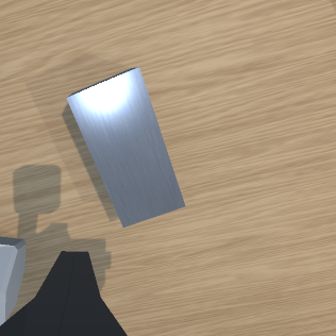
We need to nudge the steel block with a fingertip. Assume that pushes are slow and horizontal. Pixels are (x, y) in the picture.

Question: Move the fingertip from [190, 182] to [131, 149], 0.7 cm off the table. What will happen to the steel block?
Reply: It slides, and turns clockwise by about 25° (seen from above).
